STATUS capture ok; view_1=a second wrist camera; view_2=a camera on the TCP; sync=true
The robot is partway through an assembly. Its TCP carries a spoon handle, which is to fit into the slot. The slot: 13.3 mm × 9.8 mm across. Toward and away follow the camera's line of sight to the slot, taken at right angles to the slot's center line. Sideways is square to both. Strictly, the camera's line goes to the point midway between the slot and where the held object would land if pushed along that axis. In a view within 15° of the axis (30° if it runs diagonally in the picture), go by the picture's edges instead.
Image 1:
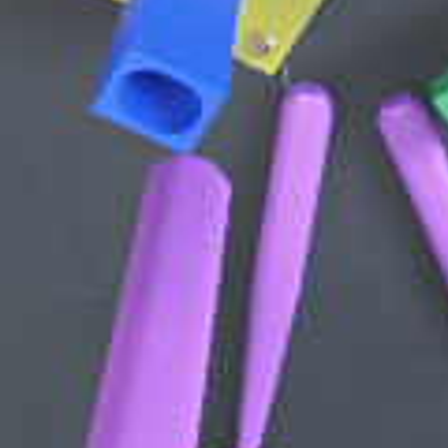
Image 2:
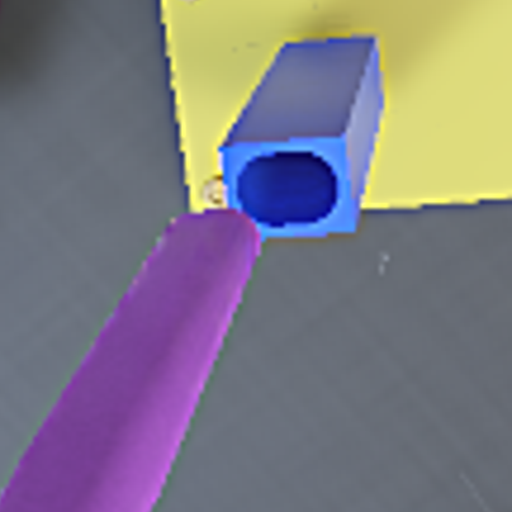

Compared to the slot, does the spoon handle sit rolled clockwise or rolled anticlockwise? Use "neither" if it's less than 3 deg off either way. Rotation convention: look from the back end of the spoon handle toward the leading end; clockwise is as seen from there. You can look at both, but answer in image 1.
Anticlockwise
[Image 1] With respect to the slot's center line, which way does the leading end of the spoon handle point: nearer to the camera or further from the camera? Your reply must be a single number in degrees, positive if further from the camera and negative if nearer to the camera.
0
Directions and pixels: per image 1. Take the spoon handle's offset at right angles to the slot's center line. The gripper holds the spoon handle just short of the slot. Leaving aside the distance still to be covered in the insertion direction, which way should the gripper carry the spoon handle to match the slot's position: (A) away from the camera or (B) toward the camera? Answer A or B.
B
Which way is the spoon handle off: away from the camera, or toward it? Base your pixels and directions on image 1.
away
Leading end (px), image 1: [191, 170]
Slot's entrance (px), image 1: [159, 102]
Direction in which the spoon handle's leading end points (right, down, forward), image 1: [-0.03, -0.47, 0.88]
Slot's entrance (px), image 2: [287, 189]
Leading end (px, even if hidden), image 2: [217, 231]
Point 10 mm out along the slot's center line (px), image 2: [277, 214]
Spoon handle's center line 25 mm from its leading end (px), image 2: [174, 313]
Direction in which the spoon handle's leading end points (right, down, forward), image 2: [0.07, -0.25, 0.96]
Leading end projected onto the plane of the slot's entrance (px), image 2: [235, 196]
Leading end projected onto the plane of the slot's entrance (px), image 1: [200, 119]
